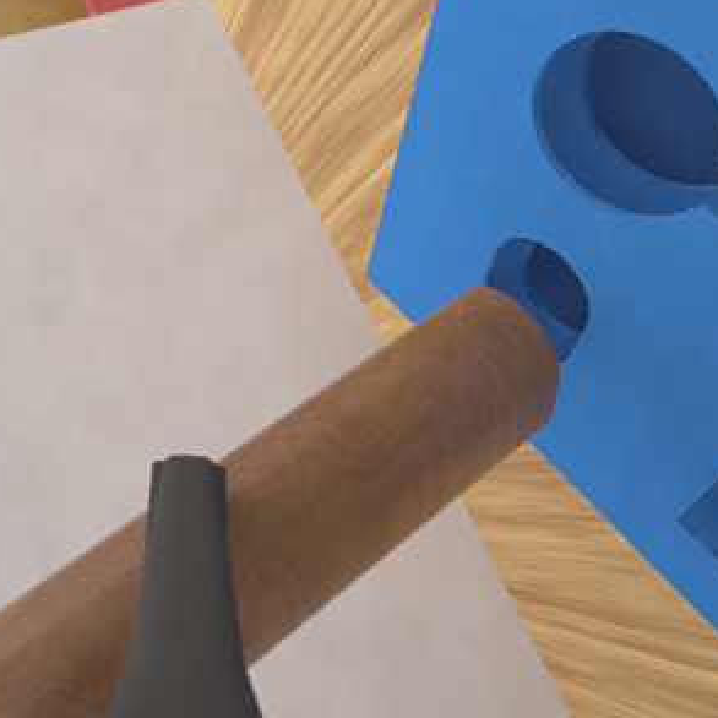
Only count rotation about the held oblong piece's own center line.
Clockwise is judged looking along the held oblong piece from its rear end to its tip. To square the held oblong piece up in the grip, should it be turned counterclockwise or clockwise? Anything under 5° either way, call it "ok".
ok
